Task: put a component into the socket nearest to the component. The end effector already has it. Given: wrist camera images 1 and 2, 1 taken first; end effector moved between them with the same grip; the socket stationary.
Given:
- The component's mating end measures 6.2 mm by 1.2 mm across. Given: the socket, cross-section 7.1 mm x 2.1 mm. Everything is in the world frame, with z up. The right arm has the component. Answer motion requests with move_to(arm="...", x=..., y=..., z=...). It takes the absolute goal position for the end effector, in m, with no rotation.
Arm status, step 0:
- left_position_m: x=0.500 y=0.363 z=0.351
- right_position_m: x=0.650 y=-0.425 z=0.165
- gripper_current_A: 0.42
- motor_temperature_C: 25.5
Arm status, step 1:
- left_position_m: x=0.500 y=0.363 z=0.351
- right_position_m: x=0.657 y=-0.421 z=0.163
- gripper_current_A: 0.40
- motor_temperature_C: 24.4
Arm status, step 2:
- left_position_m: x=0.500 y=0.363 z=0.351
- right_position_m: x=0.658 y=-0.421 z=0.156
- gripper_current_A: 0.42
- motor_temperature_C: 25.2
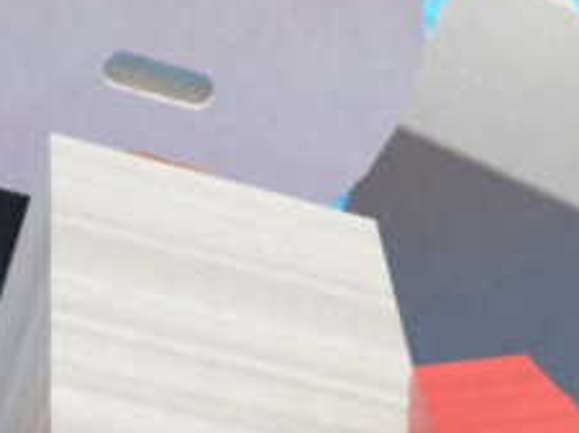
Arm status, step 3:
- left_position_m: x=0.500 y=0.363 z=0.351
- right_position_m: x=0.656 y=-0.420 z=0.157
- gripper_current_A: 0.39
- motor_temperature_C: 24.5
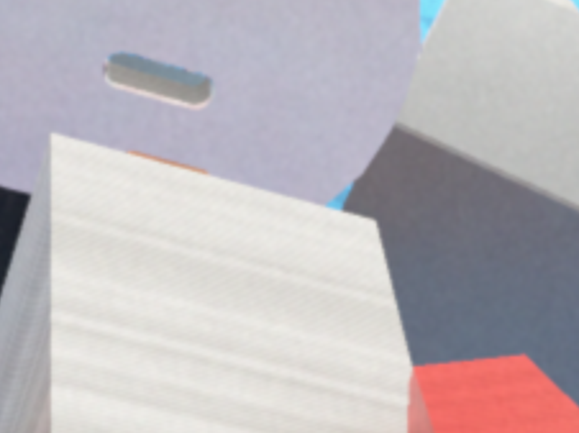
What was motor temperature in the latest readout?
24.5 C

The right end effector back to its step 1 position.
move_to(arm="right", x=0.657, y=-0.421, z=0.163)

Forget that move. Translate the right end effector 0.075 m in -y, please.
move_to(arm="right", x=0.656, y=-0.495, z=0.157)
